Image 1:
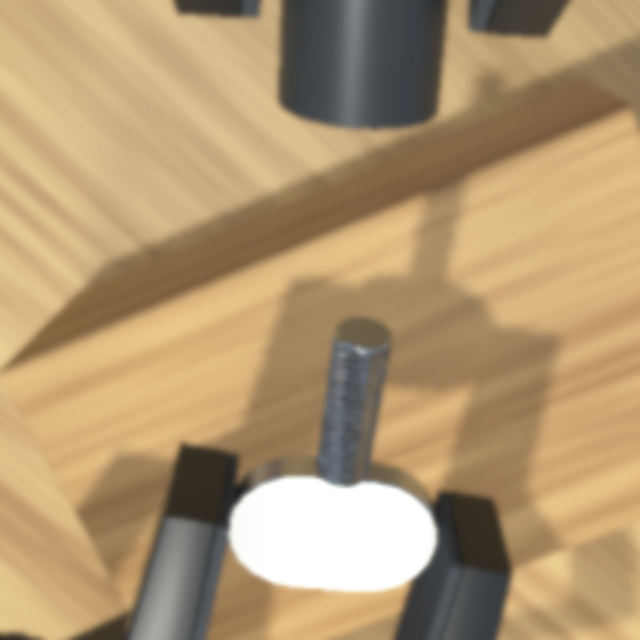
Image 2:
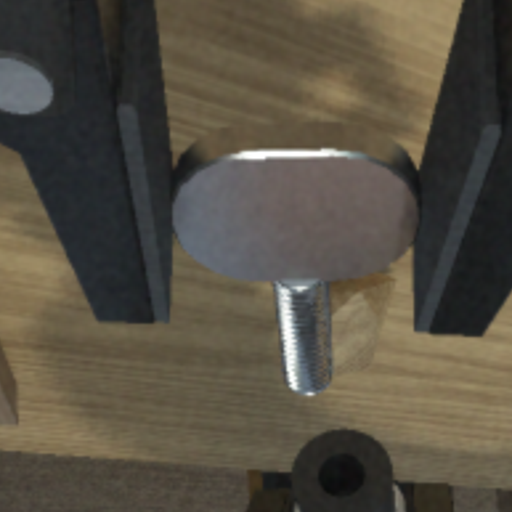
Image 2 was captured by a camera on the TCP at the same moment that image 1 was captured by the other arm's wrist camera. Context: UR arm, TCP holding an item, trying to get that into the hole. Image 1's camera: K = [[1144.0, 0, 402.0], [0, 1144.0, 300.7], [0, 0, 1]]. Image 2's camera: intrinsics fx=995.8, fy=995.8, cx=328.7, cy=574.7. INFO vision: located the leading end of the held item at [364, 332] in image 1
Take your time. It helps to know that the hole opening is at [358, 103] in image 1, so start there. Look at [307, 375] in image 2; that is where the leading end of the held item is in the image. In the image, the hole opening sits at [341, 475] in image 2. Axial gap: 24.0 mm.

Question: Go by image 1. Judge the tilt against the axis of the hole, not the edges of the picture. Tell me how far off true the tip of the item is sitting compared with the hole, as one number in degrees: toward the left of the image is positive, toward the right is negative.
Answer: -4.2°
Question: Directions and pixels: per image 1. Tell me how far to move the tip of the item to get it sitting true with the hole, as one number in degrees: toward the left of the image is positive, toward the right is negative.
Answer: 4.2°
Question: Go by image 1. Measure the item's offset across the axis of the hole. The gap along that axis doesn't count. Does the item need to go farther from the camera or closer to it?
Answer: Closer to the camera, by 2.3 mm.
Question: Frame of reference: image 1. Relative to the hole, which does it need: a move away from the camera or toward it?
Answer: toward
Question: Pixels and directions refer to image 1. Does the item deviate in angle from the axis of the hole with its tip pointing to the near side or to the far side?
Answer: Near side
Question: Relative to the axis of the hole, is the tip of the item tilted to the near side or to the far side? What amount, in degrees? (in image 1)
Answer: Near side, 5.6°
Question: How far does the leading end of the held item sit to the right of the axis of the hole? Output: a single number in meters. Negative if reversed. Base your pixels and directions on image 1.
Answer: 0.0019
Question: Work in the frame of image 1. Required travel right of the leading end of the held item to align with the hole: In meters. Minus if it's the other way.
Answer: -0.0019
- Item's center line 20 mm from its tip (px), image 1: [339, 483]
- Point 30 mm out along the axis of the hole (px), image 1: [340, 395]
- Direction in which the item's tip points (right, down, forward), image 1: [0.15, -0.83, -0.53]
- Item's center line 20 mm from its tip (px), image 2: [299, 255]
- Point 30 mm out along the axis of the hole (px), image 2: [320, 364]
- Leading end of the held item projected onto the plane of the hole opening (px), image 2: [327, 461]
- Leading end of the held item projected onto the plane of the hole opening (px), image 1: [380, 97]
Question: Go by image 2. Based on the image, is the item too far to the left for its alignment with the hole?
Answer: Yes
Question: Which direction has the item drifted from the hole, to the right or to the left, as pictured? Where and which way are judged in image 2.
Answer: It has drifted to the left.
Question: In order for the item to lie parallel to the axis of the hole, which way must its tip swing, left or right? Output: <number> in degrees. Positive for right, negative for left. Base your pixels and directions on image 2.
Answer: 4.9
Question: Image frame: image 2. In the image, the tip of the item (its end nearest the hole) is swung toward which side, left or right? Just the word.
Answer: left
